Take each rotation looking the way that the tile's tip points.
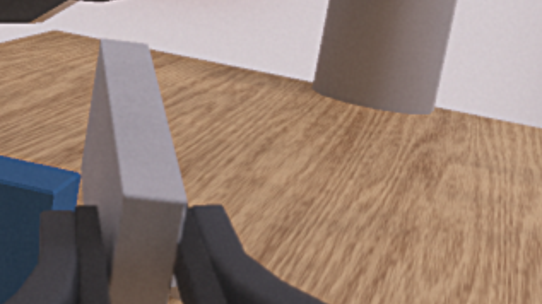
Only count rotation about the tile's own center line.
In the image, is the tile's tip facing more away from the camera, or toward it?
Away
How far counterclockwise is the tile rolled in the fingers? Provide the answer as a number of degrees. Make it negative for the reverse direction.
-10
